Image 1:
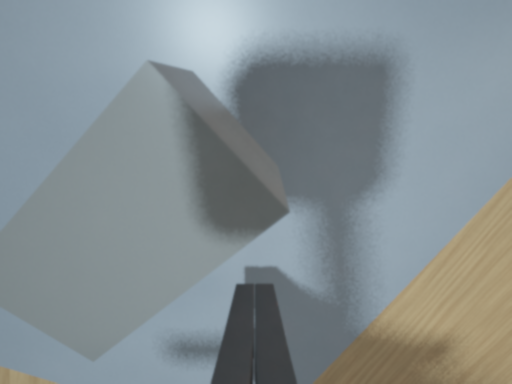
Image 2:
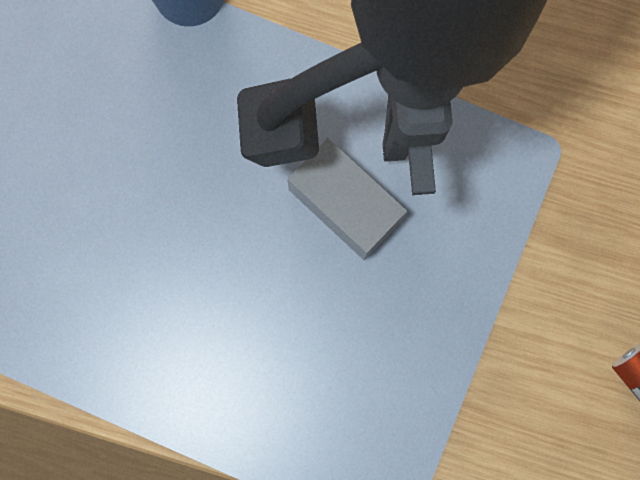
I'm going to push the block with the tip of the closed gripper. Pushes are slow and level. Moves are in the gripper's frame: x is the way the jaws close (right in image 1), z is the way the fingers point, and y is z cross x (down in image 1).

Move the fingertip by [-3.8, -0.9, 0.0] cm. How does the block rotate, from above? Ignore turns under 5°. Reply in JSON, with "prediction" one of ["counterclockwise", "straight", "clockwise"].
{"prediction": "clockwise"}

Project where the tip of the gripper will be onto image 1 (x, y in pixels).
[127, 276]

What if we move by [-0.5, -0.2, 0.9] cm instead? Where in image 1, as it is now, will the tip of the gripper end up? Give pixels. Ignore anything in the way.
[239, 274]

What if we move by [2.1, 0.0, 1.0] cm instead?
[313, 278]
